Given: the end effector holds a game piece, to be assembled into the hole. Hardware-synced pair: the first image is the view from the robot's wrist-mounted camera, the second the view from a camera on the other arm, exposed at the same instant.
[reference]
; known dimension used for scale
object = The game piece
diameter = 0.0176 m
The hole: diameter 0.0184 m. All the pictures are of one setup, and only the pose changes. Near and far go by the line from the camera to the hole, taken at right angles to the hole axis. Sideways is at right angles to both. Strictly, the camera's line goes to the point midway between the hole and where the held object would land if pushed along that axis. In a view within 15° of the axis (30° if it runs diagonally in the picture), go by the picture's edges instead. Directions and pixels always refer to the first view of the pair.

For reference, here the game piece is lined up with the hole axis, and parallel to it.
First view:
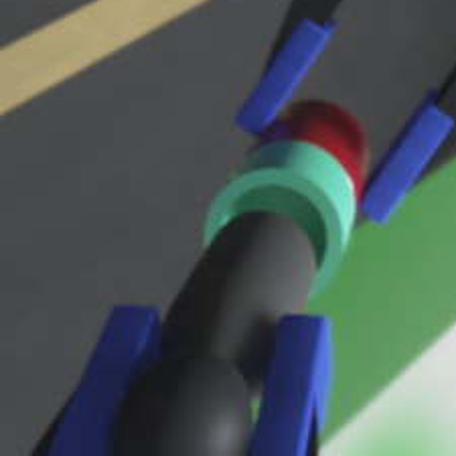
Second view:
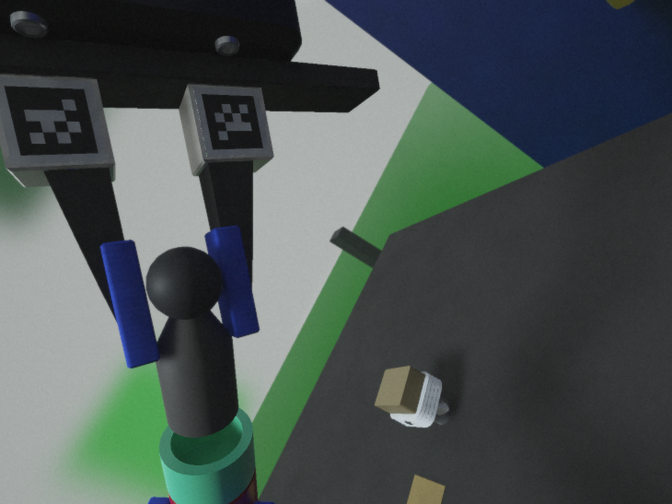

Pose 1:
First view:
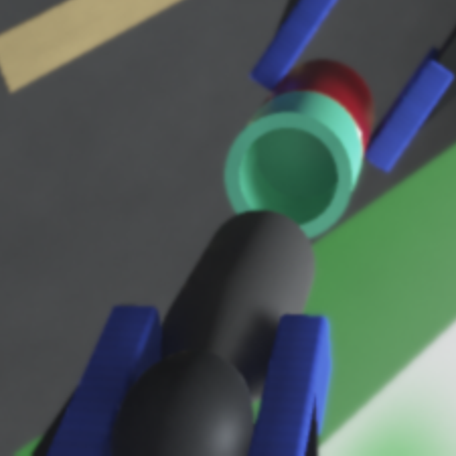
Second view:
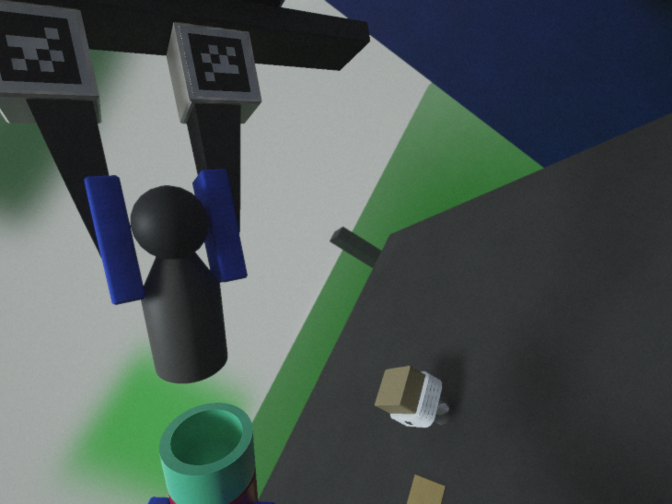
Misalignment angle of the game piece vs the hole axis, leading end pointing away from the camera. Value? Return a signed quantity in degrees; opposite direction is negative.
0

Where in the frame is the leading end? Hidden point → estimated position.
[261, 262]
